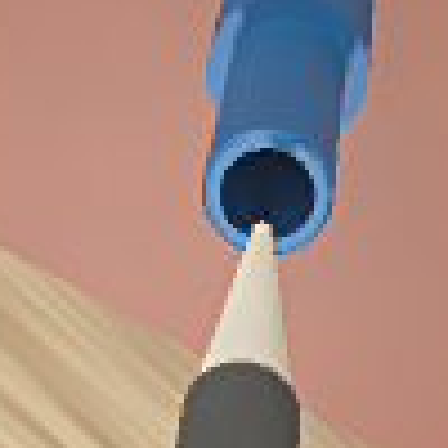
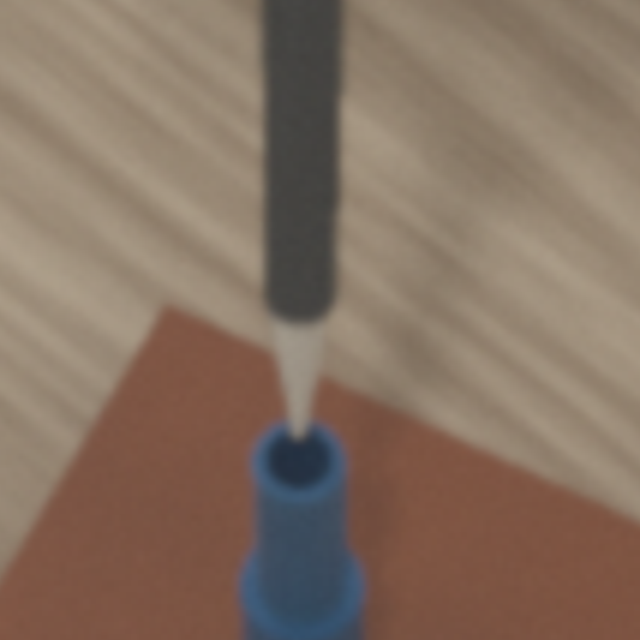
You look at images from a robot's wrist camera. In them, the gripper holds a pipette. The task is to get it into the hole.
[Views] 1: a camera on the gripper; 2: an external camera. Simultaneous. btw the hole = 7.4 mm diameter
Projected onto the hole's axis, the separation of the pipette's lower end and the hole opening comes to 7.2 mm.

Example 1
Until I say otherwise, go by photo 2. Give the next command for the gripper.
It's lined up and straight, so slide it straight in.
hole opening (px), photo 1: (267, 194)
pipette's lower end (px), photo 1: (262, 230)
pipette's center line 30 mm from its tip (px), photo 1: (242, 400)
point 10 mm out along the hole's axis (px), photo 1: (259, 239)
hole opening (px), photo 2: (299, 459)
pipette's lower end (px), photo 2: (298, 431)
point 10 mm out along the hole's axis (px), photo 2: (298, 417)
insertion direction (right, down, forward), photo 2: [0.05, 0.55, 0.83]
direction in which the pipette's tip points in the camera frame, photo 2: [0.04, 0.53, 0.85]
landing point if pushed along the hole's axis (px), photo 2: (299, 461)
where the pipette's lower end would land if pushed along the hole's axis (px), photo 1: (267, 198)
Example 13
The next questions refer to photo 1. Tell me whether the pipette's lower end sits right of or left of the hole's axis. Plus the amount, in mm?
0 mm
